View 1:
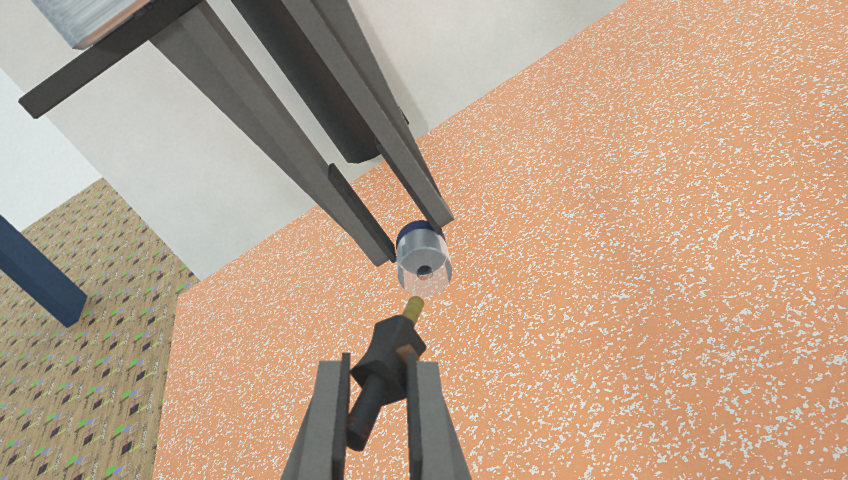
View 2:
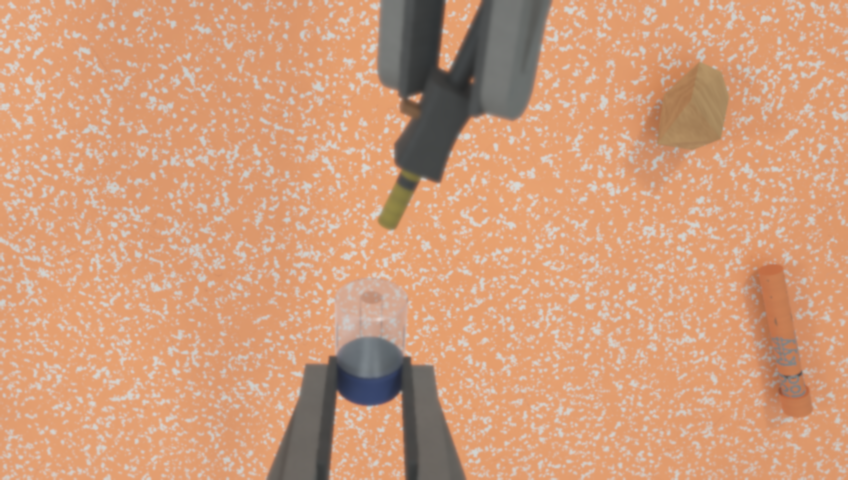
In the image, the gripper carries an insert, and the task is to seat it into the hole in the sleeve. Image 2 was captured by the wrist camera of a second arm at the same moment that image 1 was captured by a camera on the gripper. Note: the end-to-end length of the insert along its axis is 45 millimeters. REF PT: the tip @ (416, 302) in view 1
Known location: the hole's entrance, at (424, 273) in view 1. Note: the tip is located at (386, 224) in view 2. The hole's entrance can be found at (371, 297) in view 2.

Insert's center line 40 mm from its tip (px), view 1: (361, 420)
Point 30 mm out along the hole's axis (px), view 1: (431, 324)
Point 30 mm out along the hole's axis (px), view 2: (374, 160)
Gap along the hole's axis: 17.8 mm
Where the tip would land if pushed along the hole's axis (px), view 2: (384, 301)
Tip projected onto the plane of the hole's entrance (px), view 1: (413, 273)
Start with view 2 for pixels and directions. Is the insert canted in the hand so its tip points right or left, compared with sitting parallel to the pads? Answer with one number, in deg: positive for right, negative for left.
-18
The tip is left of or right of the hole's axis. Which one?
Right
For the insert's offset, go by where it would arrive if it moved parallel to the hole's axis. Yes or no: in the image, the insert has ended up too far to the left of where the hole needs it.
No
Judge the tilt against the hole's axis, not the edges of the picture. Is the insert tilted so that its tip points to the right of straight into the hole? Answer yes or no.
no
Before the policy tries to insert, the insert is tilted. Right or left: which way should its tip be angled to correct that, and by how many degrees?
Right, 21 degrees
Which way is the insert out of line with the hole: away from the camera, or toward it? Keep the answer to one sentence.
It is out of line toward the camera.
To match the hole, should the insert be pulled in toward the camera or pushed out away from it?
Pushed out
